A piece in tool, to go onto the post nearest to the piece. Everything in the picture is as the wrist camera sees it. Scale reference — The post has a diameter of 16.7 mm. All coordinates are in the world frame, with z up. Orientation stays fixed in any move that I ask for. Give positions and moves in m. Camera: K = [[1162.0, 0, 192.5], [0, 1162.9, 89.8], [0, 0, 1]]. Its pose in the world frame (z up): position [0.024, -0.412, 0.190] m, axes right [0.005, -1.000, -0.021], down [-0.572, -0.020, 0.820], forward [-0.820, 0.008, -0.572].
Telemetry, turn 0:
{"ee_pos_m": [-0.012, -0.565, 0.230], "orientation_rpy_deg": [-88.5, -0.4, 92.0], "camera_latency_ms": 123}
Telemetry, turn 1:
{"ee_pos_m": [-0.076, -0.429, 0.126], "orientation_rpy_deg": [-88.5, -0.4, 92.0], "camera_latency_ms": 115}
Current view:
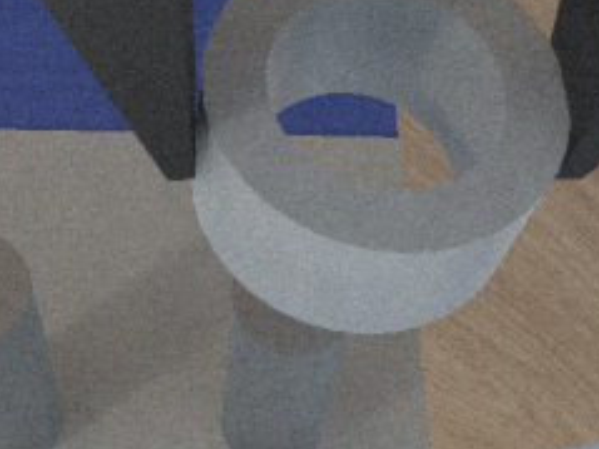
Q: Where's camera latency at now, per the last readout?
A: 115 ms
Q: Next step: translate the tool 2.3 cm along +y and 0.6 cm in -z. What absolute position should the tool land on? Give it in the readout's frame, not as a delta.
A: [-0.076, -0.406, 0.120]
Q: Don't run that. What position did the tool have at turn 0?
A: [-0.012, -0.565, 0.230]
